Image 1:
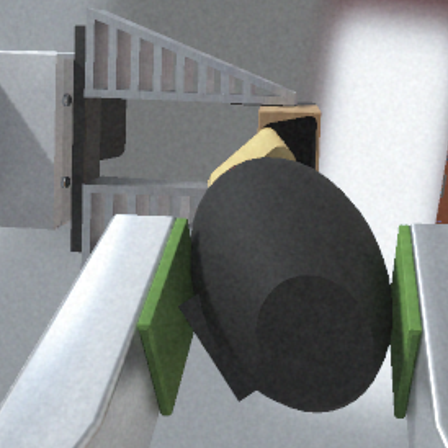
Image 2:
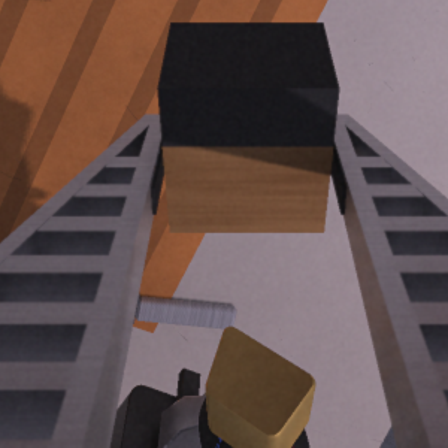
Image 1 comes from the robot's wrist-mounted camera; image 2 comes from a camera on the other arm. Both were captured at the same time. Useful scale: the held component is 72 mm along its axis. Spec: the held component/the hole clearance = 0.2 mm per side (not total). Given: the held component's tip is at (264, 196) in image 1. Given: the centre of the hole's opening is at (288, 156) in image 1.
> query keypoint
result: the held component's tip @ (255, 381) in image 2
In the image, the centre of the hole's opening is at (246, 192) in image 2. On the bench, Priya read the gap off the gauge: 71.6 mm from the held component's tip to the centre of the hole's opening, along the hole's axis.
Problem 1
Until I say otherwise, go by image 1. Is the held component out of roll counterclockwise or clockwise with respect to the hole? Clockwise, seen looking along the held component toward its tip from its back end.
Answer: counterclockwise

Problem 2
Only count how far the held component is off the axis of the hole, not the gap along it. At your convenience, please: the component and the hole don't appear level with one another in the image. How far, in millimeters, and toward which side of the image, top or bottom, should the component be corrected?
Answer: Toward the bottom, 3 mm

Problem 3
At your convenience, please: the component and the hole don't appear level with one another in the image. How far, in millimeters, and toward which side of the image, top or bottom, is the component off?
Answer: Toward the top, 3 mm

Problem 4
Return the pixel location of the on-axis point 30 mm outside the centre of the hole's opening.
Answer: (288, 173)

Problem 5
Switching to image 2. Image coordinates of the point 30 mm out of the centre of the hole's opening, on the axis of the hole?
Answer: (245, 271)

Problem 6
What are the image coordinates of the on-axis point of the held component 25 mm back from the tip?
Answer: (254, 412)

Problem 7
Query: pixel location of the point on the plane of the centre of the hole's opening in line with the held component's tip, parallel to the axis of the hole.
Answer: (259, 214)

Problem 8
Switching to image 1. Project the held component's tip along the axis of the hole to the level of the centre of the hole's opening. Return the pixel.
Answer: (271, 148)
